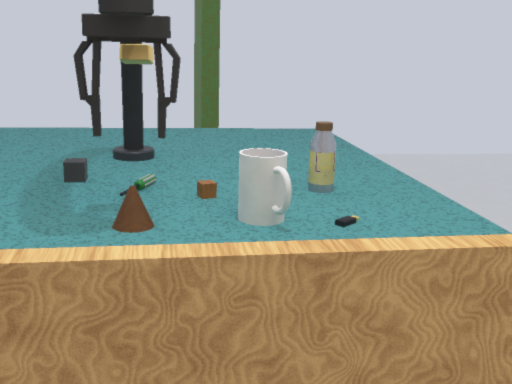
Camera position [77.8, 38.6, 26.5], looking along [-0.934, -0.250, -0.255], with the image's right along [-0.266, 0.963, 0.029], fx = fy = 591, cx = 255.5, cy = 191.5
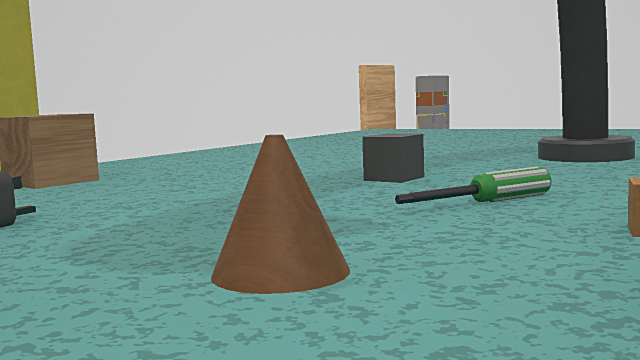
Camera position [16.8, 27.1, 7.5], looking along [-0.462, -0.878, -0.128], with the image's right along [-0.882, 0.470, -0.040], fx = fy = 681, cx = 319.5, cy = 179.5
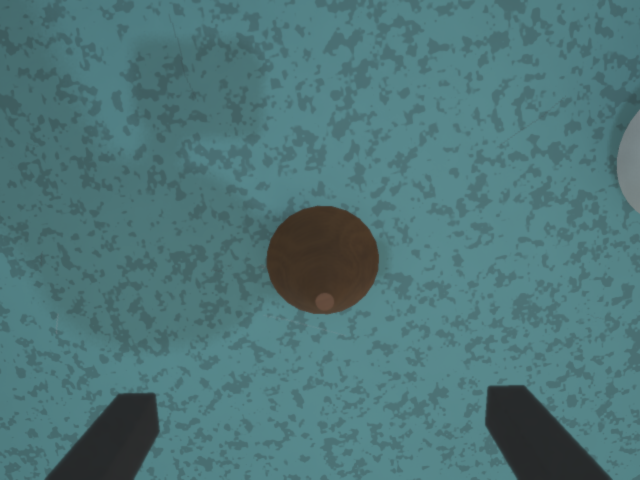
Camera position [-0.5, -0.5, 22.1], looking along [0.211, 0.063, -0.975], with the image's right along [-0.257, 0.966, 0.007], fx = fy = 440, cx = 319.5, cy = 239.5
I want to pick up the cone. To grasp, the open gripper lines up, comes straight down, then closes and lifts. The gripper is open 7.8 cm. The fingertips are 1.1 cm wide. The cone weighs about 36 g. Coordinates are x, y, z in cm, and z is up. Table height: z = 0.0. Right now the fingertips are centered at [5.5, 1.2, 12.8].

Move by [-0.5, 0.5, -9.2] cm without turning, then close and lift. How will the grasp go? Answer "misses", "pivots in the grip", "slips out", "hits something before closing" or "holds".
holds
